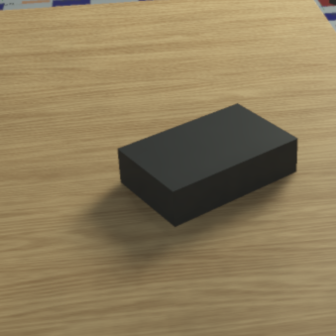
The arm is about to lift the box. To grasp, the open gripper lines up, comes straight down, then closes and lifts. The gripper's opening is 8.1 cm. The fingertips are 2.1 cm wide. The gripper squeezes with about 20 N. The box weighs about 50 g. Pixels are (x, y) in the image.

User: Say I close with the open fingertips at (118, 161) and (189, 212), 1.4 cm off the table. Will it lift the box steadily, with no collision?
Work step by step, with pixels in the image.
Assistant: Way in: clear.
The fingers overlap it by 1.4 cm from their tips.
Width at the pads: 6.7 cm
Once gripped, the pads press on it head-on.
Weight: about 50 g
Center of mass: (208, 160), 4.9 cm horizontally from the middle of where it's gripped
The pads can hold that.
Answer: Yes
